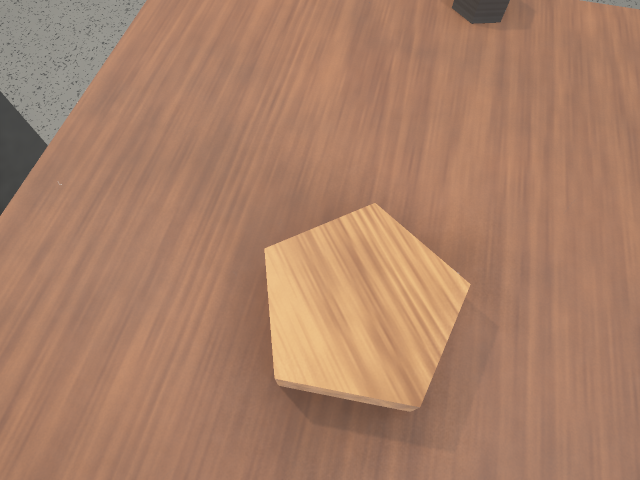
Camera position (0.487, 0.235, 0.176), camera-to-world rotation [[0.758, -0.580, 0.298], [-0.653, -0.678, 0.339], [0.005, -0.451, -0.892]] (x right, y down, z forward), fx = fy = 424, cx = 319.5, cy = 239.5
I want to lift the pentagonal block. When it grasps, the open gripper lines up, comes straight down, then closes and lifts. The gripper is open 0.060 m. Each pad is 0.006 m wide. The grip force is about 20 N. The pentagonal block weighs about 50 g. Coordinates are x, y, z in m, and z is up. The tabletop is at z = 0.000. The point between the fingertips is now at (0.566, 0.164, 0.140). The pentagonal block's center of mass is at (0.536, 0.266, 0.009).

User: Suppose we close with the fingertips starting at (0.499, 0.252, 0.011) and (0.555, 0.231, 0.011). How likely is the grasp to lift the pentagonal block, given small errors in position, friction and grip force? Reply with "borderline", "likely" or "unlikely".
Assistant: unlikely
